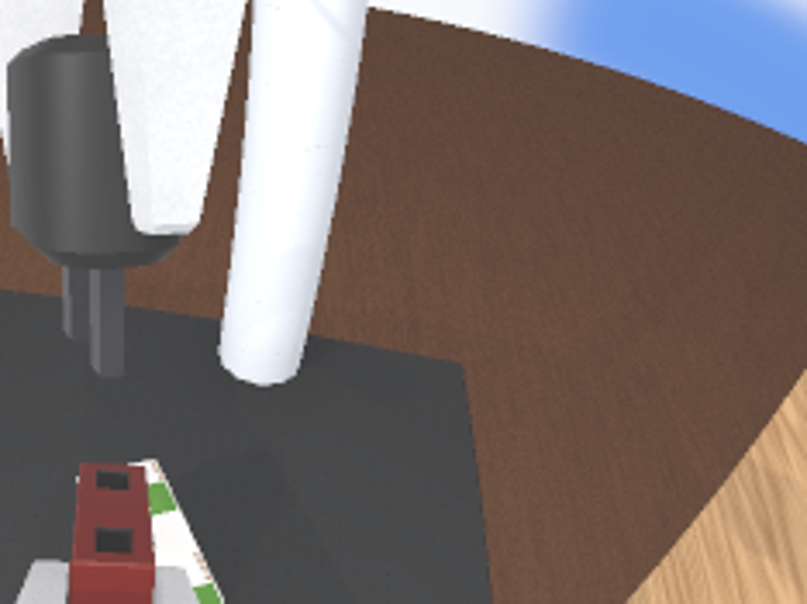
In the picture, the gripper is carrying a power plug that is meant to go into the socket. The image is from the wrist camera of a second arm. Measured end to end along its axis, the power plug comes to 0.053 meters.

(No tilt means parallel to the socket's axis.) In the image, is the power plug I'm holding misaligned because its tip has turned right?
Yes
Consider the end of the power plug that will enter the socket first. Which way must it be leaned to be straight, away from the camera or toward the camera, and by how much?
Toward the camera, 2°
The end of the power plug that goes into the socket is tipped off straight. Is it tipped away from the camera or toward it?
away
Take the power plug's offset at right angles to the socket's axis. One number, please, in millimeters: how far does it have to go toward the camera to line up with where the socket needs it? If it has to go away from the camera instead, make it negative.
+19.5 mm
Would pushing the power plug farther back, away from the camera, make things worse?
Yes
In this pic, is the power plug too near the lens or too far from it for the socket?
Too far
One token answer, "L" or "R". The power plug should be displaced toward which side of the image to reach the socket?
R
